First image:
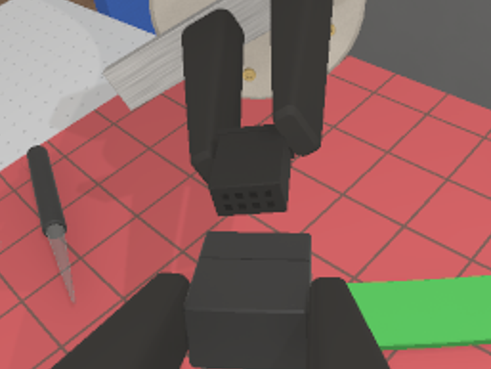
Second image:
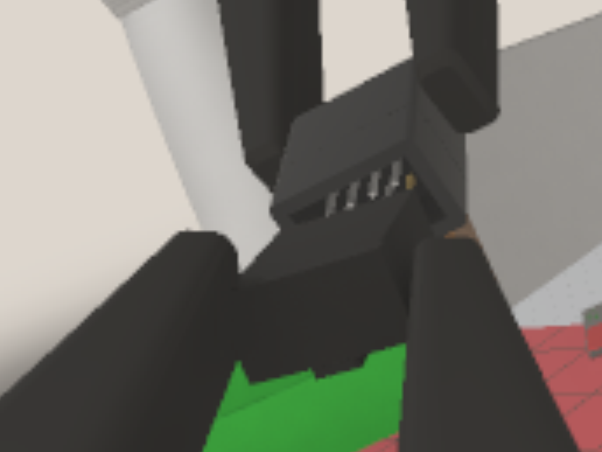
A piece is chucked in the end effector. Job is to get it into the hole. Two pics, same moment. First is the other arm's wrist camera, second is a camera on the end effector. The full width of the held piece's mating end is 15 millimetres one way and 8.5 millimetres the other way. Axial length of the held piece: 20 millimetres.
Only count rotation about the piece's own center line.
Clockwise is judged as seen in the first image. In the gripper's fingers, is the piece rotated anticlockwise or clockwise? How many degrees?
21° clockwise
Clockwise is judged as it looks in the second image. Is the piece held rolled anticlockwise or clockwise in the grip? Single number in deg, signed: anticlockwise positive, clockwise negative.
+21
